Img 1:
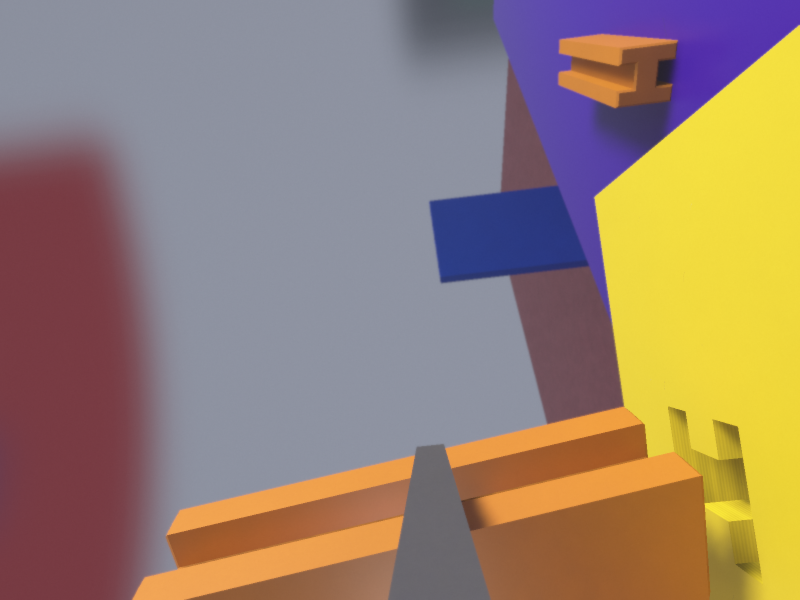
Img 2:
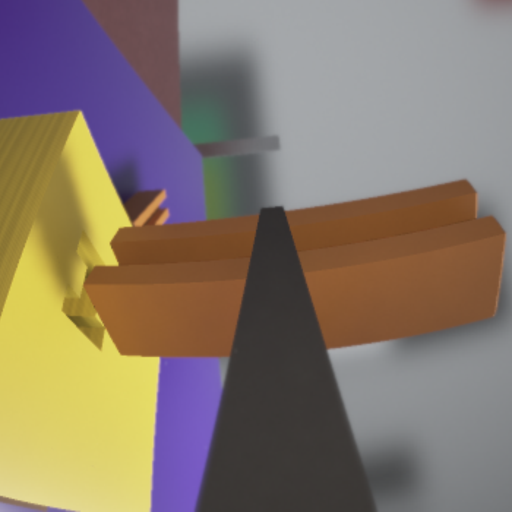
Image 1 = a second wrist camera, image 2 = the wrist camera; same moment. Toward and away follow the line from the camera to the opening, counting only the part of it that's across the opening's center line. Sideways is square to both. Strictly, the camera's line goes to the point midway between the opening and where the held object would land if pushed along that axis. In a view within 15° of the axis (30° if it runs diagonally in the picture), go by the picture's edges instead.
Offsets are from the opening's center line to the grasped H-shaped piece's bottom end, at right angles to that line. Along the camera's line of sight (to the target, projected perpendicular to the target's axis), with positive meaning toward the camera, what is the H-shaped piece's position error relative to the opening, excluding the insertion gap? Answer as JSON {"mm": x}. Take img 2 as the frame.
{"mm": 1}
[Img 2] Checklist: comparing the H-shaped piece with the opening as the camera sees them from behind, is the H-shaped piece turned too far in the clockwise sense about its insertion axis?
Yes
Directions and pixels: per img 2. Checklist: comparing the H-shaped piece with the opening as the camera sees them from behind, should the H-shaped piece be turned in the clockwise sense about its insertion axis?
No
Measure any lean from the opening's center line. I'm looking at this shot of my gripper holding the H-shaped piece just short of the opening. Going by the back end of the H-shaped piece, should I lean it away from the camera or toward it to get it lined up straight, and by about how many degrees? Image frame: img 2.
Away from the camera, 7°
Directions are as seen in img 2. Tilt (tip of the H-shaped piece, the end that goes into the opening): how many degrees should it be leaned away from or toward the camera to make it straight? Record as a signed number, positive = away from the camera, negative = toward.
-7°
